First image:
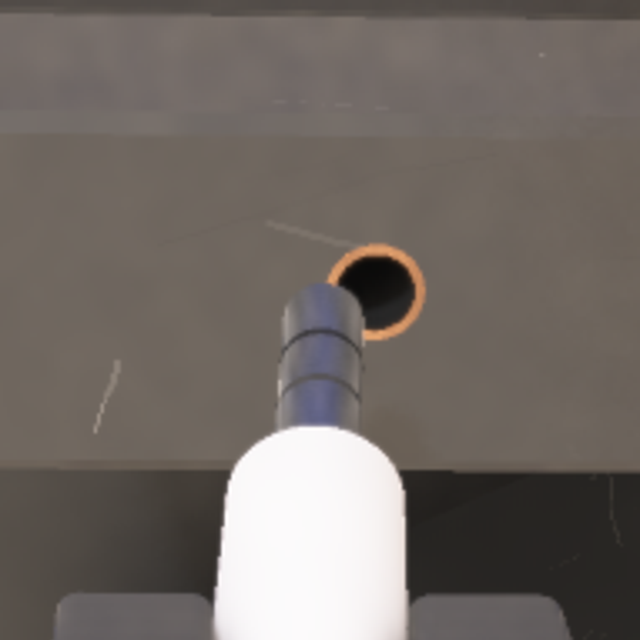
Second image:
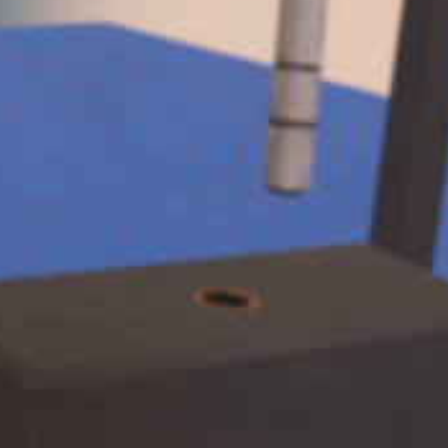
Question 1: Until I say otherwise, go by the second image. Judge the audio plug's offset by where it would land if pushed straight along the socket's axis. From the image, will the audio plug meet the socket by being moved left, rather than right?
Yes
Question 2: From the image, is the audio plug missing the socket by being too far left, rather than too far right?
No
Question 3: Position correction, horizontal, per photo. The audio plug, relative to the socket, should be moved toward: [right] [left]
Left
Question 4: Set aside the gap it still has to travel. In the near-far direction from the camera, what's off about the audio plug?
It's too far from the camera.
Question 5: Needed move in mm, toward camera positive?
1.3 mm
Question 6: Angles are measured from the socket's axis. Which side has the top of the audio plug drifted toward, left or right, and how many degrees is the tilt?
Left, 2°
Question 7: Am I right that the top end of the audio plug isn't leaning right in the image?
Yes
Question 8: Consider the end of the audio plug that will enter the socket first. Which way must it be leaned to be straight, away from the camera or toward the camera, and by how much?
Away from the camera, 8°
